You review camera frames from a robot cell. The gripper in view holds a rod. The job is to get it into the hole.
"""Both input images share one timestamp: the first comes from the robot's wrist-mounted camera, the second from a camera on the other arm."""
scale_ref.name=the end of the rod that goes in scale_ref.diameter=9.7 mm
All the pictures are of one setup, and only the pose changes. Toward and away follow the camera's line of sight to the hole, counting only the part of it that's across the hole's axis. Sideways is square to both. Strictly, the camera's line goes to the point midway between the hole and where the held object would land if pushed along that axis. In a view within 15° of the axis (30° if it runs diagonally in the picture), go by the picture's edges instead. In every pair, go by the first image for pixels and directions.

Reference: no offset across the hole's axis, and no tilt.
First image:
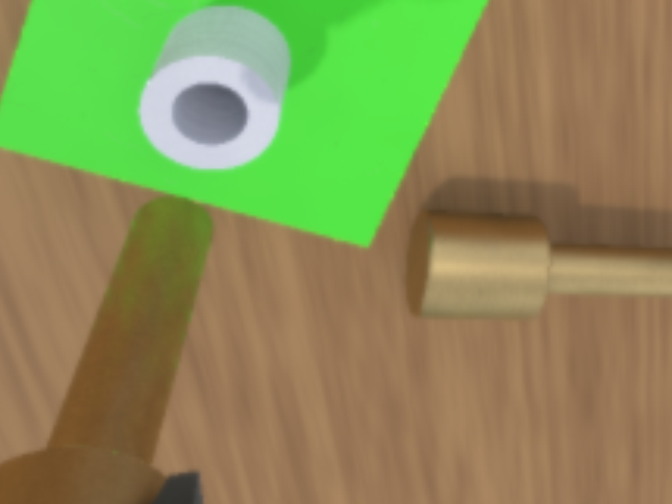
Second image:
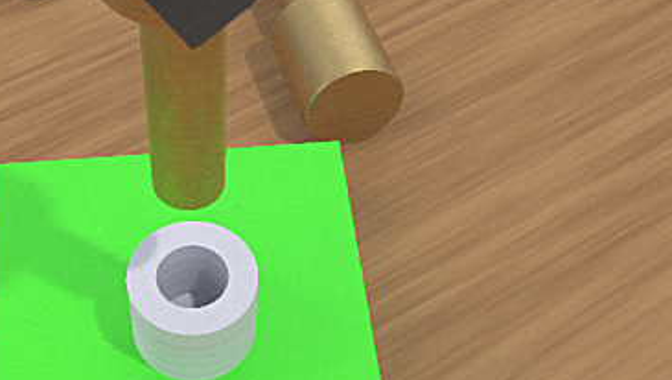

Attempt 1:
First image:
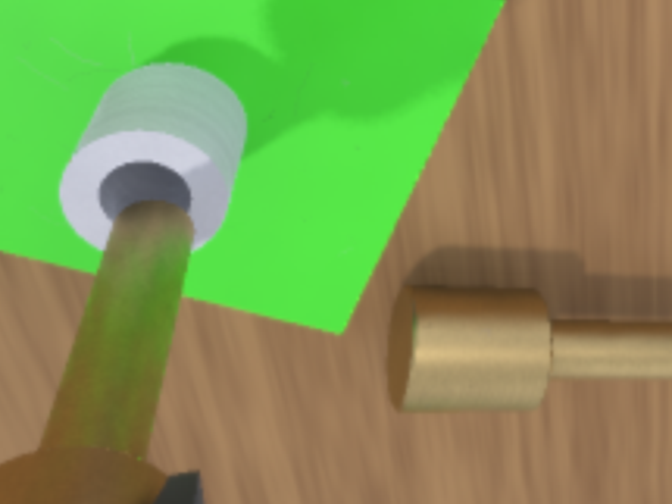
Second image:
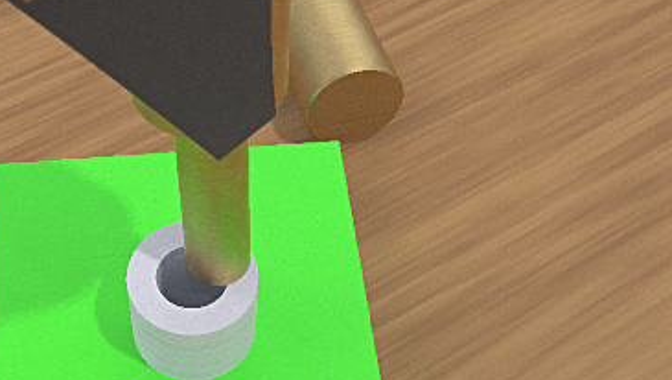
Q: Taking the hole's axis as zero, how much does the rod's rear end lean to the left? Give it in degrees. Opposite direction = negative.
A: -3

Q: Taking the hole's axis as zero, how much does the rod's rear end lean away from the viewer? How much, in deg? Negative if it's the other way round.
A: -1

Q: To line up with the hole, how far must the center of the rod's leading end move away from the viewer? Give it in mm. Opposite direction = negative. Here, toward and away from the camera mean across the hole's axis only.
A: -4

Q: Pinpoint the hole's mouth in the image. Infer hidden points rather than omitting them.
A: (145, 197)

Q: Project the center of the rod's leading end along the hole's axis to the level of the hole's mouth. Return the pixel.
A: (154, 228)

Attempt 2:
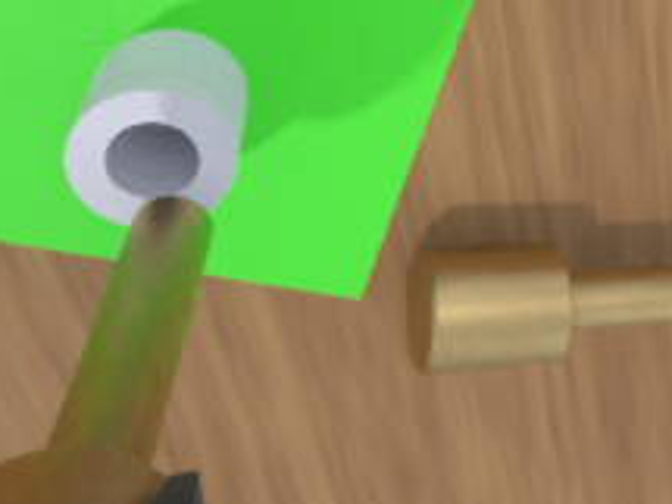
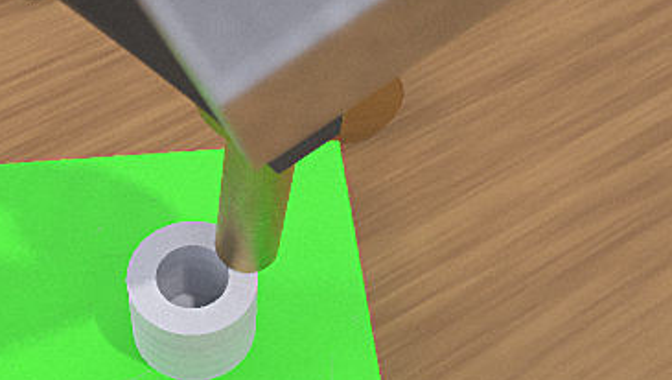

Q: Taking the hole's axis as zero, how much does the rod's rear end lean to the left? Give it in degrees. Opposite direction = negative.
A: 3

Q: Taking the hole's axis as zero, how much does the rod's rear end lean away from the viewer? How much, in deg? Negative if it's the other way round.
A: 3

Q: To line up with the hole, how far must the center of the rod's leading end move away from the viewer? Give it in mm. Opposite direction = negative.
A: -9

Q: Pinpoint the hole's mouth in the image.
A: (152, 161)

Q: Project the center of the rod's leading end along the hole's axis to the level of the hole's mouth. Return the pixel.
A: (173, 225)

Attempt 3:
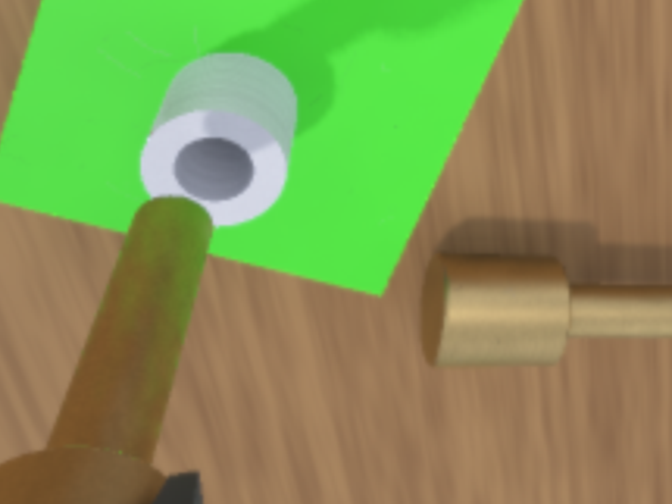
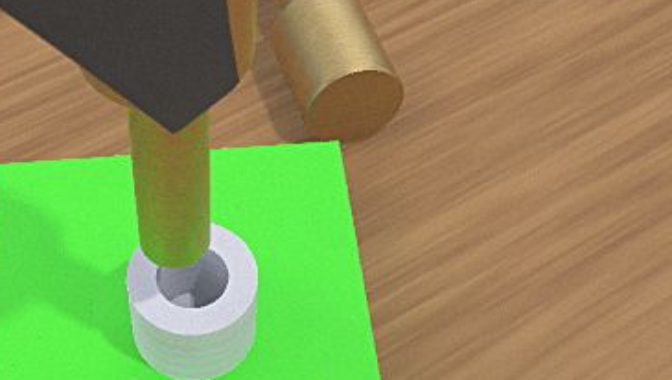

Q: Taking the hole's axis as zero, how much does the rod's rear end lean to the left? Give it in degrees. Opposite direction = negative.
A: 0

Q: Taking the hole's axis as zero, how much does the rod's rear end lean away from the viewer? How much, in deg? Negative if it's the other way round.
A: 0

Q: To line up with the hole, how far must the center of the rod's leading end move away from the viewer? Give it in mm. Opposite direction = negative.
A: 2

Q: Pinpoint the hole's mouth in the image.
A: (214, 169)

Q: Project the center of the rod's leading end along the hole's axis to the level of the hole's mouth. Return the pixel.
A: (197, 151)

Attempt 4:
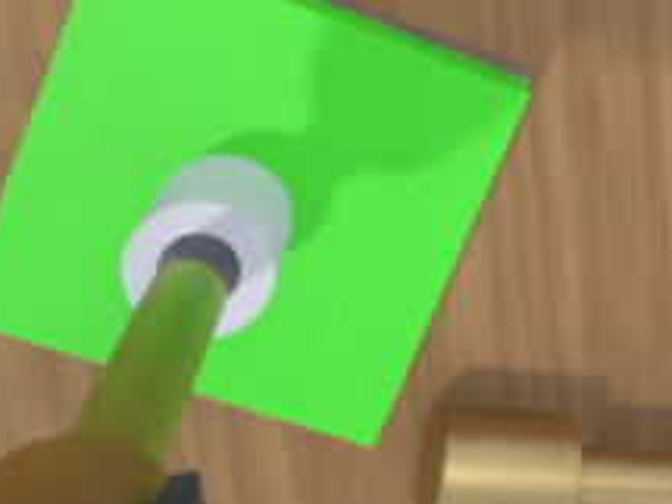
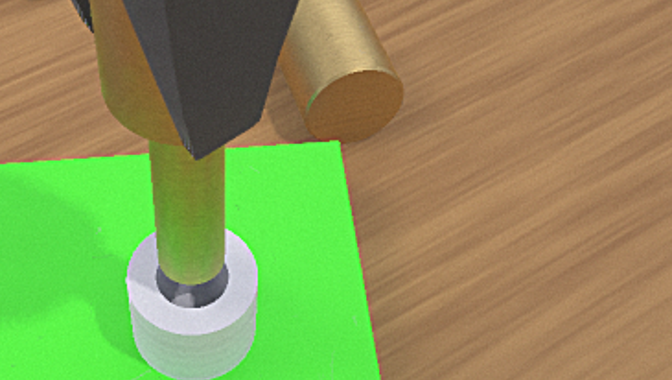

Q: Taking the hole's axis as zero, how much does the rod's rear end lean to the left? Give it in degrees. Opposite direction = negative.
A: 0

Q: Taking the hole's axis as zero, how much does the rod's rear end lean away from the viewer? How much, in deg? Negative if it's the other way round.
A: 0

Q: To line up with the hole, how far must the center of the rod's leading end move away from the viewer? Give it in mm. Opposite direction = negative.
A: 0

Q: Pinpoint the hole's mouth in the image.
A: (198, 271)

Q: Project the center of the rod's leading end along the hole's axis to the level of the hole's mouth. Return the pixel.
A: (198, 270)

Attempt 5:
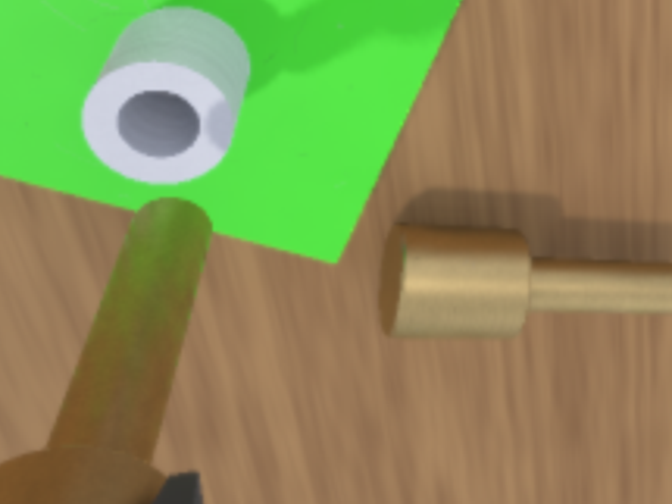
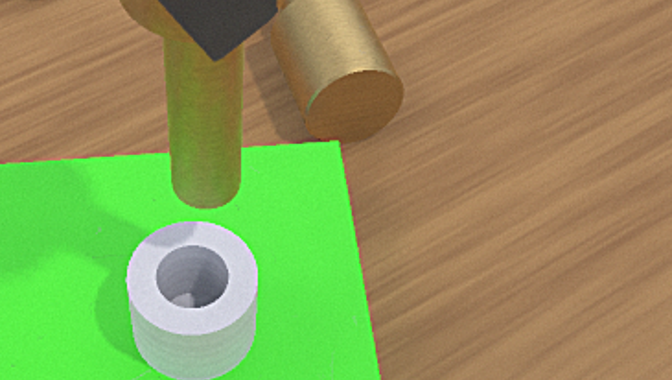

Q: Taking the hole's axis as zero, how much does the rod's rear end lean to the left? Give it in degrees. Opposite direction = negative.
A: 0

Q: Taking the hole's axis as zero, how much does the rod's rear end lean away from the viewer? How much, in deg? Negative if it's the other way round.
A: 0

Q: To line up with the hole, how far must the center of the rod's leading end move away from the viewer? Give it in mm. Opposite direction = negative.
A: -3

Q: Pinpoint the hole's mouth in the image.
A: (158, 124)

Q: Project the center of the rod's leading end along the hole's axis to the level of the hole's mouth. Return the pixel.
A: (196, 152)
